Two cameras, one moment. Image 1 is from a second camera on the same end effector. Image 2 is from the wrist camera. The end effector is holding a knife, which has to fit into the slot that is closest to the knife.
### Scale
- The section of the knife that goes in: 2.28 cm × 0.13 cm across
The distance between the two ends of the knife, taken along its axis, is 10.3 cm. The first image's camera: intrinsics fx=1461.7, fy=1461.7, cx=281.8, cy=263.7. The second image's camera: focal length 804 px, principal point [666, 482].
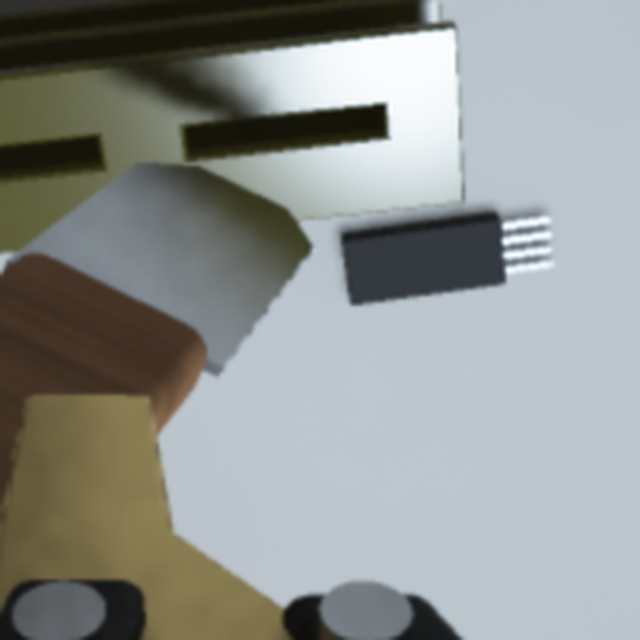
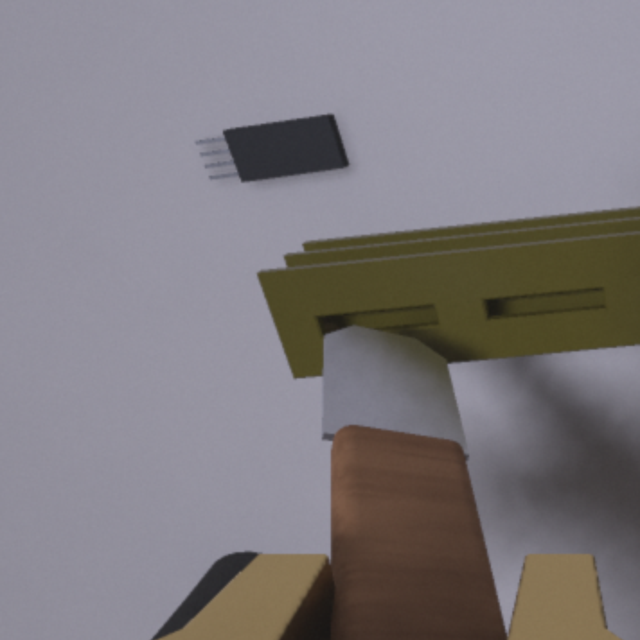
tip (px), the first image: [242, 189]
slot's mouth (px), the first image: [285, 132]
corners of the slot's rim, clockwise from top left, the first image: [182, 127], [385, 104], [387, 137], [187, 159]
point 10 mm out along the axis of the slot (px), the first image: [289, 161]
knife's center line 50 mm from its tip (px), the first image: [85, 344]
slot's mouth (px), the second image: [377, 321]
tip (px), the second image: [384, 333]
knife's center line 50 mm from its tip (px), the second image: [401, 469]
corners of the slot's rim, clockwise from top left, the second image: [316, 317], [433, 305], [438, 325], [322, 337]
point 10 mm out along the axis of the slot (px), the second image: [363, 337]
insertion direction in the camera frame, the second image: [-0.02, -0.50, 0.87]
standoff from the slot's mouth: 13.6 mm
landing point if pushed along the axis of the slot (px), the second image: [402, 312]
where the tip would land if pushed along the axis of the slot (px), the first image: [240, 148]

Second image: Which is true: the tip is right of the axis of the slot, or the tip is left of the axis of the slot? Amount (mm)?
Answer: right, 5.8 mm

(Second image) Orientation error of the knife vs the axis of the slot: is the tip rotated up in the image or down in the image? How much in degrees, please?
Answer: up, 6.2°

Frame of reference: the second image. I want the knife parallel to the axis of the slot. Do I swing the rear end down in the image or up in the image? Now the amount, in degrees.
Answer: up, 6.2°

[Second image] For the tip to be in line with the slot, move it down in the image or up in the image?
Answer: down

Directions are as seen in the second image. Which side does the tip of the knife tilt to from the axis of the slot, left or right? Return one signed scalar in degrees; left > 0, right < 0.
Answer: +17.6

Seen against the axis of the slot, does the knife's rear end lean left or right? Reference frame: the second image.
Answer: right

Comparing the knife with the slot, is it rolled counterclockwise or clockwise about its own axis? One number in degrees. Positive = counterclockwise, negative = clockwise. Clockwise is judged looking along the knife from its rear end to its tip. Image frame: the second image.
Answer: -27.0

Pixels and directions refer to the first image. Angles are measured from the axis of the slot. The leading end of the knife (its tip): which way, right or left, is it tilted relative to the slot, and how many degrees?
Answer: Right, 16.9°

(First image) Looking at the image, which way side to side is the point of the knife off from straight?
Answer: Right
